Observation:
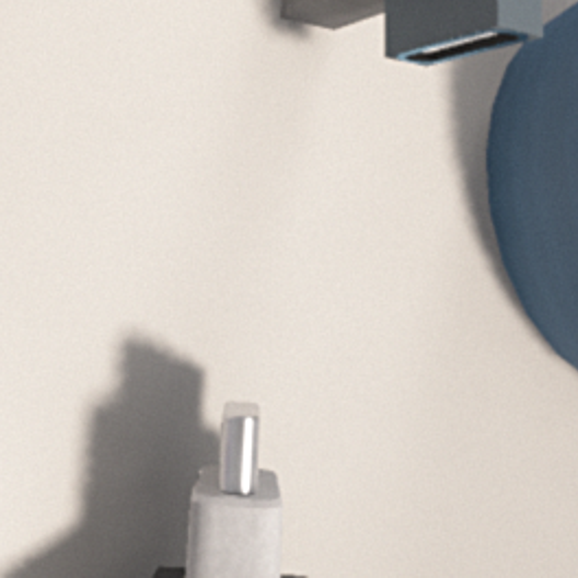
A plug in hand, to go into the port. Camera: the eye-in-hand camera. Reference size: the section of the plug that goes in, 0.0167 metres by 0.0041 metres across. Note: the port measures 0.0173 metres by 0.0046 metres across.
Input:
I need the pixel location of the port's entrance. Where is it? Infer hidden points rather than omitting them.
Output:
(459, 48)

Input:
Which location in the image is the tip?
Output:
(241, 408)

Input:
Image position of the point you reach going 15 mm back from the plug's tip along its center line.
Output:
(233, 559)

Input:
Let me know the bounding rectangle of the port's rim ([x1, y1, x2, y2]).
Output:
[404, 32, 519, 61]

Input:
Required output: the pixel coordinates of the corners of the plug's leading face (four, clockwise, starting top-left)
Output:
(225, 400), (258, 402), (260, 417), (221, 415)

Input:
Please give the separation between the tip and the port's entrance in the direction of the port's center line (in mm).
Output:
42.1 mm

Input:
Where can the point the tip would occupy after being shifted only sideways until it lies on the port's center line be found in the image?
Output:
(466, 427)

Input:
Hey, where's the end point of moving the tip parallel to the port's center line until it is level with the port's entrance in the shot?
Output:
(259, 48)

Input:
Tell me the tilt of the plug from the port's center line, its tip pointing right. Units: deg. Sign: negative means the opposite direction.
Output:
0

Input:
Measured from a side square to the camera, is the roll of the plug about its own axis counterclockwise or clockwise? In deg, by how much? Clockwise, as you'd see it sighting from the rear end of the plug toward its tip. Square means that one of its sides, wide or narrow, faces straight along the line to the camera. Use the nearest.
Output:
0°

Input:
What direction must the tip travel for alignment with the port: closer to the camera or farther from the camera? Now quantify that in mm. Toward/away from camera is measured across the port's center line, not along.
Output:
closer, 2.4 mm

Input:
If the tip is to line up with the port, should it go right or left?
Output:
right

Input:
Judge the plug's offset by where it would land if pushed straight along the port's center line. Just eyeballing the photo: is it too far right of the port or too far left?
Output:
It's too far left.

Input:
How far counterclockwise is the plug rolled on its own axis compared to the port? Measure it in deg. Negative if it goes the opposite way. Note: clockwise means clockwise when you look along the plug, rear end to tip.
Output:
+32

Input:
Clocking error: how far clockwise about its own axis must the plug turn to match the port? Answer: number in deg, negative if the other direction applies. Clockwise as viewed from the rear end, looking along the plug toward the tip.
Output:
+32
